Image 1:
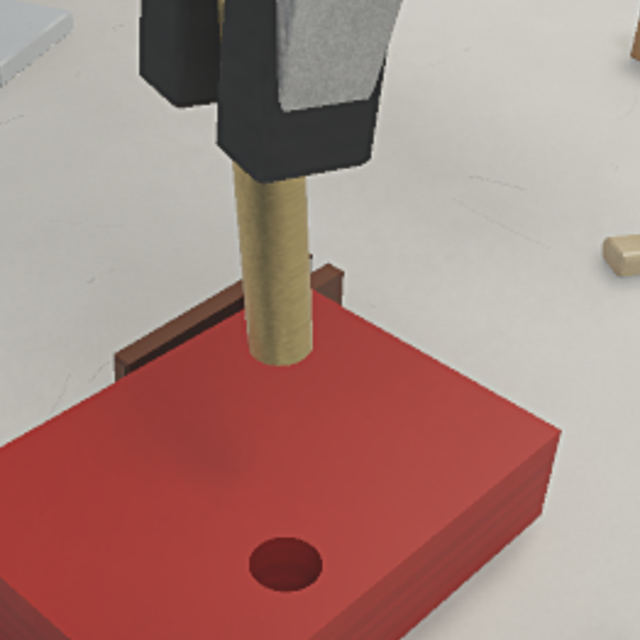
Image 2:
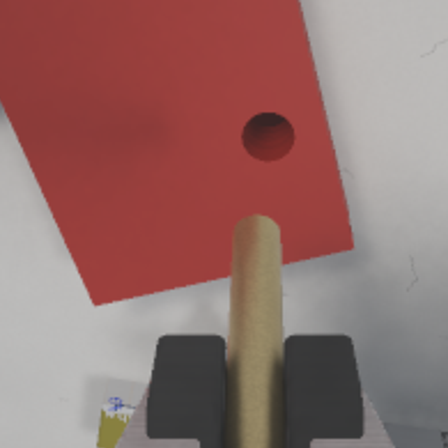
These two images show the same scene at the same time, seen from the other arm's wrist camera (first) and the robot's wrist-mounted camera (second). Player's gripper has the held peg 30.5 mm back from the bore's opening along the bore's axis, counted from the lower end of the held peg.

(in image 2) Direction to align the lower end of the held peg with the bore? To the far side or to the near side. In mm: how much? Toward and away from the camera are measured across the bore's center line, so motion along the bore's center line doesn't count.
0 mm

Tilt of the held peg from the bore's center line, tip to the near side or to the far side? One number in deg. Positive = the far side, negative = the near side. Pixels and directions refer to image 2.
-5

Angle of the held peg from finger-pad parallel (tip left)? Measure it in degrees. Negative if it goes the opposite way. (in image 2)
0

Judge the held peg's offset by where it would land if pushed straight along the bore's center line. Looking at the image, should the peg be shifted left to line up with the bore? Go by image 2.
No

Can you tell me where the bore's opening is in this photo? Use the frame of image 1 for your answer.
[285, 563]

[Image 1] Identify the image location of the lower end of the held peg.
[280, 344]

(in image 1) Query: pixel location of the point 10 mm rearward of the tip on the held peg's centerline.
[275, 260]

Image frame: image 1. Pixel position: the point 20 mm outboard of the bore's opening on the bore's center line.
[289, 432]

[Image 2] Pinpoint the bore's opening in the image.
[268, 137]

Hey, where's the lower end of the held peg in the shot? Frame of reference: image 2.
[256, 235]

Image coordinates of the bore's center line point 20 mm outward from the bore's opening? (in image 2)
[268, 195]

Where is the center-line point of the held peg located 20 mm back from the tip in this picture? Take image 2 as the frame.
[255, 335]

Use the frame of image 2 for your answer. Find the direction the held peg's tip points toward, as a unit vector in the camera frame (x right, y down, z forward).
[0.01, -0.64, 0.77]

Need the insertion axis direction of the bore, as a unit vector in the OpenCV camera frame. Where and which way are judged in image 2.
[0.01, -0.58, 0.82]

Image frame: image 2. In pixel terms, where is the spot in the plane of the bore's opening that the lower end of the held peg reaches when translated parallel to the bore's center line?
[258, 139]

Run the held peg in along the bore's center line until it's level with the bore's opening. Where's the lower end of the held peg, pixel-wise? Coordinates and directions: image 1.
[275, 556]

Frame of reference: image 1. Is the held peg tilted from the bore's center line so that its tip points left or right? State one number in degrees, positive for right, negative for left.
4

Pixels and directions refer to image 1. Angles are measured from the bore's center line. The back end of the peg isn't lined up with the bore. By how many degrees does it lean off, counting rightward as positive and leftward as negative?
-4°
